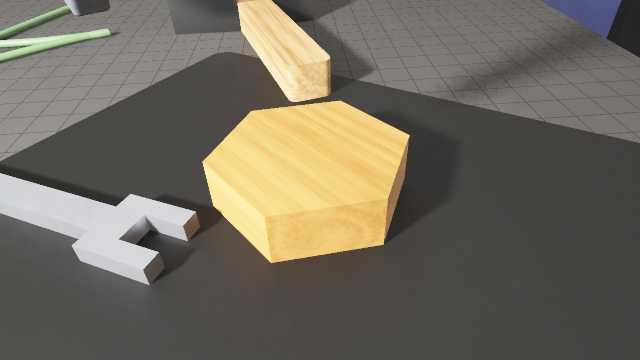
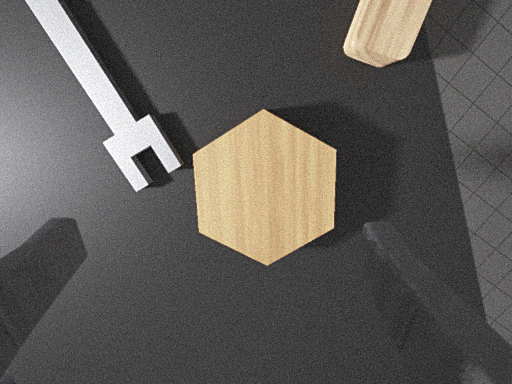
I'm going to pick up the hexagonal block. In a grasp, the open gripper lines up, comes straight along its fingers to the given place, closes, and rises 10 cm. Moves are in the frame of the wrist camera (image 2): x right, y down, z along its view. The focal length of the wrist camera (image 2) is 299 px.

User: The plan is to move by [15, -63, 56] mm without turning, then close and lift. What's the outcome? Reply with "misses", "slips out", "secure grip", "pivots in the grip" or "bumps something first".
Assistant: misses

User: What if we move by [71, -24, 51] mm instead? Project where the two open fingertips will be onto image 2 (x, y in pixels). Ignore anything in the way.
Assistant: [288, 172] and [468, 174]

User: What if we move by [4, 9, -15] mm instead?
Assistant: [65, 279] and [395, 283]

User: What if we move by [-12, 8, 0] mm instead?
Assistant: [45, 262] and [322, 266]

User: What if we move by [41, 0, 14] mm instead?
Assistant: [217, 231] and [457, 234]

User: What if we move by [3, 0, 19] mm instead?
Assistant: [120, 230] and [351, 233]

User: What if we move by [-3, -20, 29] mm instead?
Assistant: [117, 178] and [329, 181]

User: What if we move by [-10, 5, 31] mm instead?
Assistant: [100, 238] and [309, 240]
